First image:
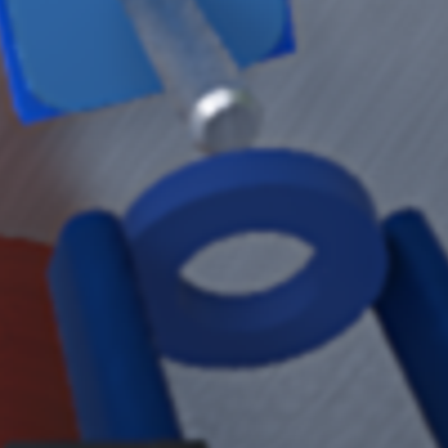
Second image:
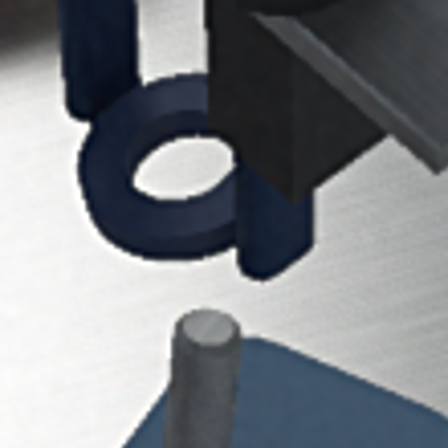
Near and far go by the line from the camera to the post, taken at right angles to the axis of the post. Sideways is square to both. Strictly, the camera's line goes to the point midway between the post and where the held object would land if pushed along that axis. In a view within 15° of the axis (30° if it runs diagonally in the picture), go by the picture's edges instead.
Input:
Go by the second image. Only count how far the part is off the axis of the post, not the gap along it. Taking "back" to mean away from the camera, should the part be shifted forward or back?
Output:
forward
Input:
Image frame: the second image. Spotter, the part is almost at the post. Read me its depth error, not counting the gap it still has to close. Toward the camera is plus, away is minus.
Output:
-2 mm
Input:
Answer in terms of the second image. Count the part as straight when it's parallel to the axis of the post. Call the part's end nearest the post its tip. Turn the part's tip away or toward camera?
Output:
toward
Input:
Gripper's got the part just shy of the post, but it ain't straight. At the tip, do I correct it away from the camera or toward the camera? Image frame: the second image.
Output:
Toward
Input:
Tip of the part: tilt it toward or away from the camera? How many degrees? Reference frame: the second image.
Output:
Toward, 6.2°
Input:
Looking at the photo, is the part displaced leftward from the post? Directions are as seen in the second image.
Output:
Yes
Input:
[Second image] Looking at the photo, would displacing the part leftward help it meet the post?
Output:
No
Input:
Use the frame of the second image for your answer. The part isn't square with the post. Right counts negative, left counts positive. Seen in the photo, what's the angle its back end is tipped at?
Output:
14.4°
